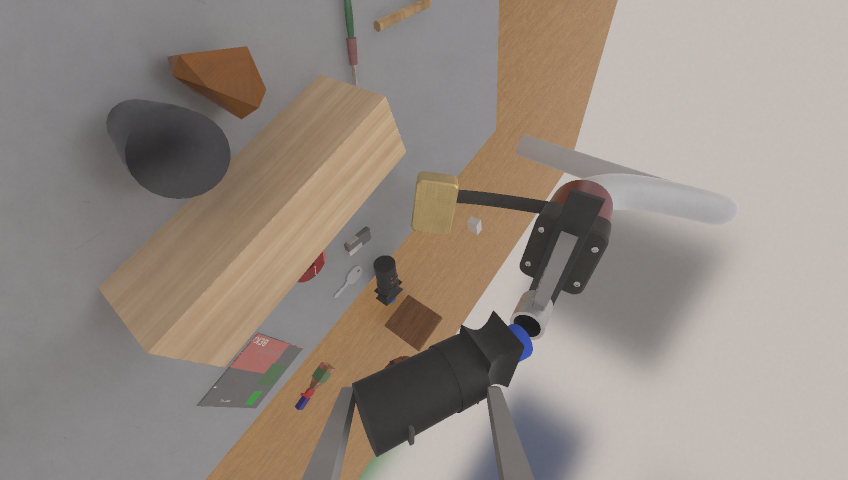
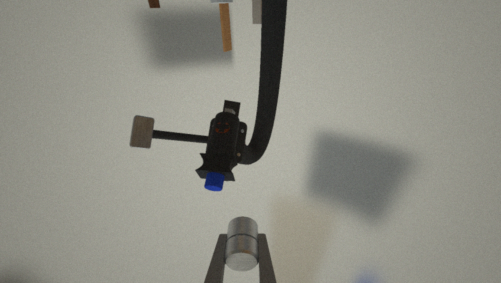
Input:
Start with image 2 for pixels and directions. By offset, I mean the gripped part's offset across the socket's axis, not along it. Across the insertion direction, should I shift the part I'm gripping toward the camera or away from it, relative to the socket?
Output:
I should shift it toward the camera.

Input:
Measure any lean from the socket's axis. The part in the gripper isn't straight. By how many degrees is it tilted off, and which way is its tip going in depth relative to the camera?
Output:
31°, tip away from the camera

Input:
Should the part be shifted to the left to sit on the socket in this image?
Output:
No

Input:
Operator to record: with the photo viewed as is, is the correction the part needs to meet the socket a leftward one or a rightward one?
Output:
Rightward
